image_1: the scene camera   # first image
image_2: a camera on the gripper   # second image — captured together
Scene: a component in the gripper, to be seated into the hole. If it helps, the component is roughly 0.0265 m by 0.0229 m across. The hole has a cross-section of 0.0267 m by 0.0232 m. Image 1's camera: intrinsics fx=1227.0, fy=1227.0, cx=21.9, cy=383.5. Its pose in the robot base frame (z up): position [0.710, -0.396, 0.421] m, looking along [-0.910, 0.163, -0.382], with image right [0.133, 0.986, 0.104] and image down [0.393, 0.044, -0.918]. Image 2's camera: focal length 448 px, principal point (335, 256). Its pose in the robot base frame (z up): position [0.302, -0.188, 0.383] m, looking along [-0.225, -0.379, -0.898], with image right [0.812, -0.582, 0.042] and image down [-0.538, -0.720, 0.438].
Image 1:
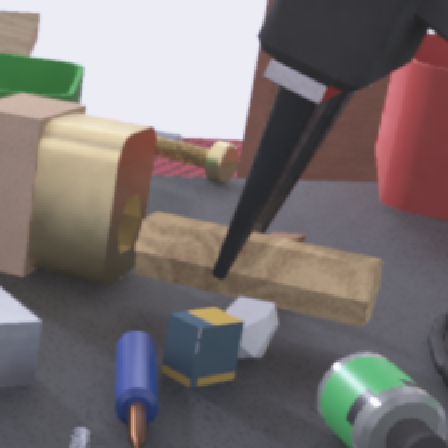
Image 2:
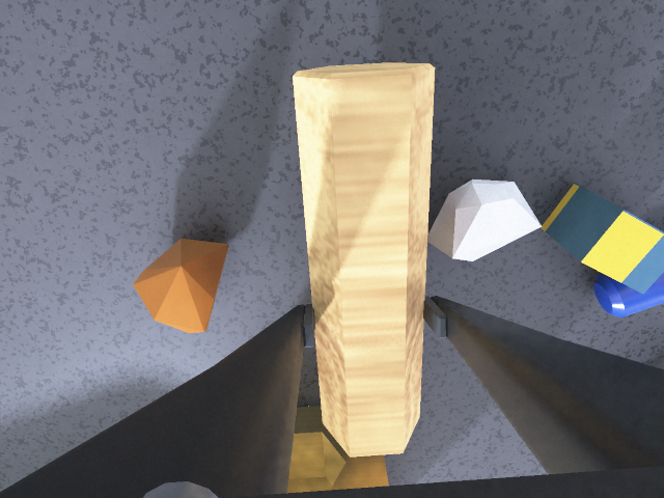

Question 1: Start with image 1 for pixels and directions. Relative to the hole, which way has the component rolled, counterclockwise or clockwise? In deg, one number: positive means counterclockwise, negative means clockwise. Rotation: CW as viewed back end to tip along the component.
0.0

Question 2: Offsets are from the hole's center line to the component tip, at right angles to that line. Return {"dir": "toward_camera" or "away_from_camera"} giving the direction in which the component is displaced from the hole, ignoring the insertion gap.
{"dir": "toward_camera"}

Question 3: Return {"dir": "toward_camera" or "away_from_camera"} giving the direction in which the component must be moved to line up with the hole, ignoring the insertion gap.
{"dir": "away_from_camera"}
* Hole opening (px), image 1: (129, 223)
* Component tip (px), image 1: (145, 242)
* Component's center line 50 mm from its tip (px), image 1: (269, 270)
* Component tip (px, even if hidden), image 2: (371, 422)
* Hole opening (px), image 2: (299, 465)
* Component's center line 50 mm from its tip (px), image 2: (367, 257)
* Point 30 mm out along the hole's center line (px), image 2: (288, 384)
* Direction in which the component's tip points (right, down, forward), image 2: [0.05, 0.90, 0.44]
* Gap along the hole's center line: 14.3 mm
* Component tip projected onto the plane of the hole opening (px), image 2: (372, 458)
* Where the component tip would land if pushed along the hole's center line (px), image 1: (111, 235)
